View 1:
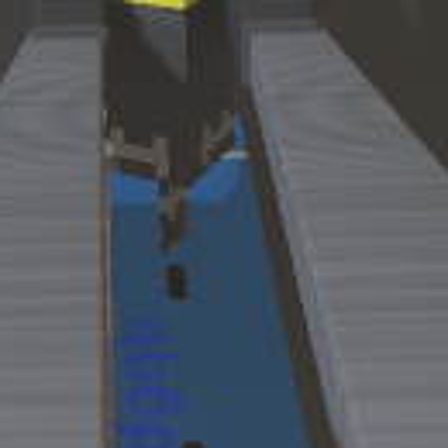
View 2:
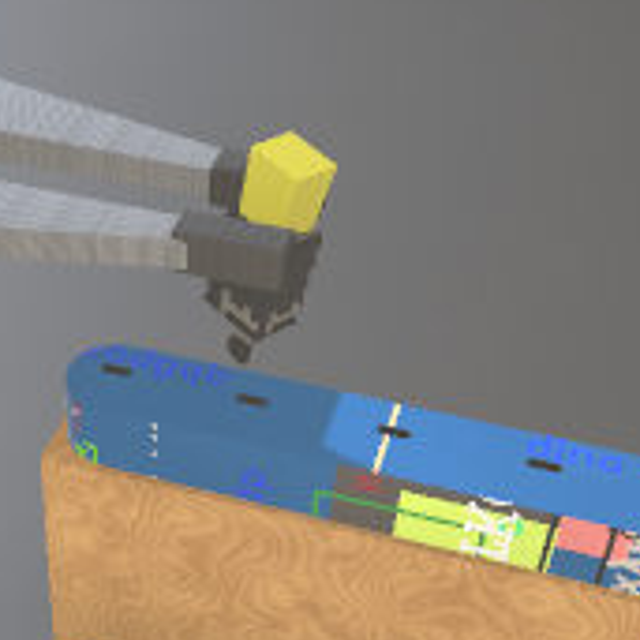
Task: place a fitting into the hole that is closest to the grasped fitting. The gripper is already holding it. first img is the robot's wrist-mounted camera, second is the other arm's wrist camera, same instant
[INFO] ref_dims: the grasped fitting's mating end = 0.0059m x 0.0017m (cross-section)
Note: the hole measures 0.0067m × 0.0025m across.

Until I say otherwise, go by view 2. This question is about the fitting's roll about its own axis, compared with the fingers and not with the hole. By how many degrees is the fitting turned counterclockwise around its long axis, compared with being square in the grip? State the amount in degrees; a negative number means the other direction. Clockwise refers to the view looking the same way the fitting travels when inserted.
-29
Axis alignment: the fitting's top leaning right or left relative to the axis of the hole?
right
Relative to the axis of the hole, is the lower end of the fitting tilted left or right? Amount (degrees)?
10 degrees left
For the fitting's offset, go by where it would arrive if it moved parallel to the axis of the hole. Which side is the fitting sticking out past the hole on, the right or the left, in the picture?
left
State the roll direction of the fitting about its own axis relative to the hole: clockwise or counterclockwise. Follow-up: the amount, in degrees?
29 degrees clockwise
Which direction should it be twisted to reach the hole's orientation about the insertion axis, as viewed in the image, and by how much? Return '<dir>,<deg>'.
counterclockwise,29
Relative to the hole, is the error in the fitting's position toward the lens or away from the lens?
Away from the lens
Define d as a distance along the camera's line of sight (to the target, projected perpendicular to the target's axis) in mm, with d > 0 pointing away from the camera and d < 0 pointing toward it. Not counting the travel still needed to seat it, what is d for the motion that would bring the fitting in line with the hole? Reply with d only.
-2
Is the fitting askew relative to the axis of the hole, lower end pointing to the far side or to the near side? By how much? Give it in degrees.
3 degrees to the far side
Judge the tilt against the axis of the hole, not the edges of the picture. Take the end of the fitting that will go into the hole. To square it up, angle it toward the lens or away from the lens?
Toward the lens
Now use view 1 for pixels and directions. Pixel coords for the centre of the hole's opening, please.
(176, 281)
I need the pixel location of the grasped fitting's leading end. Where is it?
(173, 241)
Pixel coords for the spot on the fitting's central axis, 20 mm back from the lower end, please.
(170, 91)
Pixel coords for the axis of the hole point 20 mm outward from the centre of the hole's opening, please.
(175, 154)
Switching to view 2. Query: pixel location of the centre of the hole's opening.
(251, 400)
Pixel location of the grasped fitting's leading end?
(236, 356)
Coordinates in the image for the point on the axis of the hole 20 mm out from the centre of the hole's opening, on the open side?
(257, 318)
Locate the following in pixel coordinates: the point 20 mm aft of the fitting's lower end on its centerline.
(259, 275)
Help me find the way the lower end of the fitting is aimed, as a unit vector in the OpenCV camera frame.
[-0.16, 0.66, 0.73]
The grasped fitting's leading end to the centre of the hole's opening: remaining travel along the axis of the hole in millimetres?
10 mm
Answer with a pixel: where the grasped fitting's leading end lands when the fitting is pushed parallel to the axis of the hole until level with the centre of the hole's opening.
(234, 394)
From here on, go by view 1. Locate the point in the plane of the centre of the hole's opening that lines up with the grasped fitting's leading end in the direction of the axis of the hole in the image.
(174, 302)
